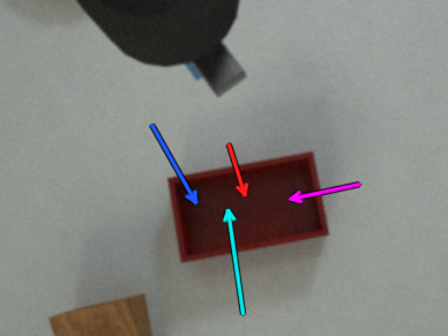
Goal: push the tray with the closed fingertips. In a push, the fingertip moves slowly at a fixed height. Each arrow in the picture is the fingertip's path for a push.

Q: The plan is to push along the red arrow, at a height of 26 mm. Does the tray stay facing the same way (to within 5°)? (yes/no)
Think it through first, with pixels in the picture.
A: The push goes from (229, 144) to (244, 194).
In the picture, it goes mostly down.
The center of mass is at (250, 208).
The push's line passes through the center of mass.
Pushing down, through the center of mass, slides it with almost no turn.
Answer: yes
